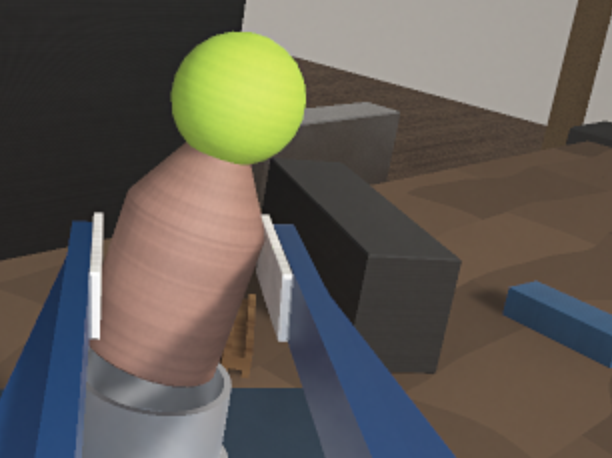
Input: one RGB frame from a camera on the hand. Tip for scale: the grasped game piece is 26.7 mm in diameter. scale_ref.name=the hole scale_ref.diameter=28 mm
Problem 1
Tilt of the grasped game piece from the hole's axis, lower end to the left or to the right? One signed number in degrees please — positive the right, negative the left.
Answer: -11

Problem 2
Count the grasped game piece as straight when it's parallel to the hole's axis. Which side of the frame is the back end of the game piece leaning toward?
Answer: Right

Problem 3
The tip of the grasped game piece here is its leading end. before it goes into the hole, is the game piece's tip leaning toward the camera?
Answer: yes

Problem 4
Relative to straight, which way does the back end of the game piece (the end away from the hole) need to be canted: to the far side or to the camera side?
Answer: Camera side

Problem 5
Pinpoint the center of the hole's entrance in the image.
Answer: (152, 372)

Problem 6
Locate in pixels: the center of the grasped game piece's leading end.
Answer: (147, 350)

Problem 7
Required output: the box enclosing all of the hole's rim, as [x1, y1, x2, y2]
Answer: [81, 338, 223, 411]

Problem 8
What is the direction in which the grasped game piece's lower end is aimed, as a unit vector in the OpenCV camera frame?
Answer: [-0.31, 0.92, 0.22]

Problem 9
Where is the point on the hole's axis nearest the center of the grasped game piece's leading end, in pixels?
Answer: (156, 345)

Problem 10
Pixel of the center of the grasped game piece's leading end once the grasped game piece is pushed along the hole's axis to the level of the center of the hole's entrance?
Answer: (143, 377)
